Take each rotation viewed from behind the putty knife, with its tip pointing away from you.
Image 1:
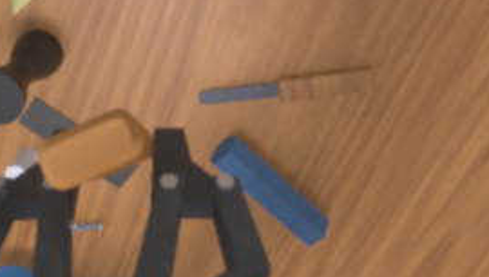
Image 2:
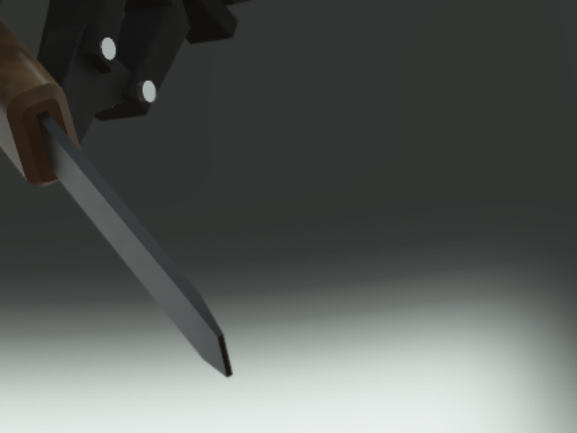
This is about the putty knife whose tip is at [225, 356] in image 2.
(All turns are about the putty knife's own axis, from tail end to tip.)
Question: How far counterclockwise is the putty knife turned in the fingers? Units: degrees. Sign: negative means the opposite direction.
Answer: 24
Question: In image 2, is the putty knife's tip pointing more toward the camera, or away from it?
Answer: toward
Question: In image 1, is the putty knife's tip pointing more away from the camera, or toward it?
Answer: away
